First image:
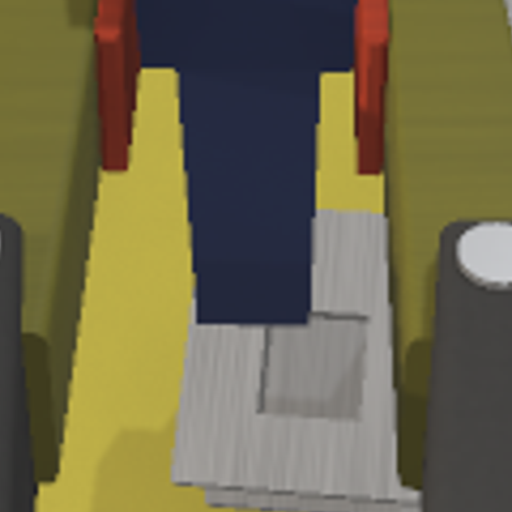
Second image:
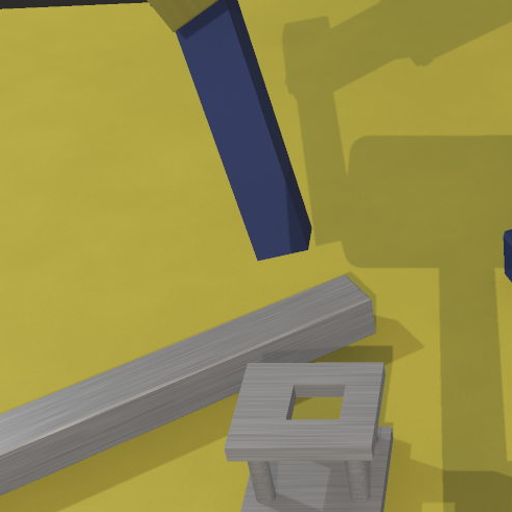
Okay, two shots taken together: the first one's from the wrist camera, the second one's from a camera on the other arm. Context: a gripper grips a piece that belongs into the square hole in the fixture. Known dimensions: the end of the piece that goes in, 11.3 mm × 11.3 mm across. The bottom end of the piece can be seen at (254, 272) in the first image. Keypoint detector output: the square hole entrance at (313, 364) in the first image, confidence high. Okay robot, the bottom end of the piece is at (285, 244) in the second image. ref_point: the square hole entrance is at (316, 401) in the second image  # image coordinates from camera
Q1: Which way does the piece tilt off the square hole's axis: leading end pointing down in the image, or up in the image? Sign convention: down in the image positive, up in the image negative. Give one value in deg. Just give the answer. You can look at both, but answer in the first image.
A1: +9.7
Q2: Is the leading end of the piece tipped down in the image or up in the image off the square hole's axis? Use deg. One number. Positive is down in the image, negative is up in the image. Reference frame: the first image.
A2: +9.7
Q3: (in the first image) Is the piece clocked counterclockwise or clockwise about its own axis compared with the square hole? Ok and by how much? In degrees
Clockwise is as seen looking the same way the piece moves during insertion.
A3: Counterclockwise, 5.6 deg
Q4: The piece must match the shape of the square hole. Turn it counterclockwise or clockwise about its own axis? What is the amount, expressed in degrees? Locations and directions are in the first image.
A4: Clockwise, 5.6 deg
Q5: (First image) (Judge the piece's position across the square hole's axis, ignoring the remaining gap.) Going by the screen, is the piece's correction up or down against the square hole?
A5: The correction is down on the screen.
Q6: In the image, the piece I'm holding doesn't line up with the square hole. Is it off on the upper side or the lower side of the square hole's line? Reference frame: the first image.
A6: upper
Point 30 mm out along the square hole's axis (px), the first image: (275, 313)
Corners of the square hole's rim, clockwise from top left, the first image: (267, 308), (368, 315), (360, 421), (256, 413)
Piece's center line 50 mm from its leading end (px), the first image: (250, 26)
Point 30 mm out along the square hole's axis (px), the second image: (299, 303)
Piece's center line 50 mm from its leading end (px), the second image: (209, 21)
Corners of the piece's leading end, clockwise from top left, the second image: (263, 238), (312, 227), (308, 250), (257, 261)
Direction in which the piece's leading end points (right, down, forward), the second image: [0.20, 0.82, 0.54]
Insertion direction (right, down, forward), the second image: [0.02, 0.75, 0.66]
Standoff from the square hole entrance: 46.2 mm
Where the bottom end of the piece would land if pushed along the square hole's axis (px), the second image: (312, 400)
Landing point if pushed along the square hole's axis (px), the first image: (316, 357)
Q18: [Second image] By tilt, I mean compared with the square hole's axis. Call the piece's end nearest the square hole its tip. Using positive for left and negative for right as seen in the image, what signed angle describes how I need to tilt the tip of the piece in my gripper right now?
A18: 8.2°
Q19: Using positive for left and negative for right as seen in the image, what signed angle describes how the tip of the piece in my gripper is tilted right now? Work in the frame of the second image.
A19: -8.2°
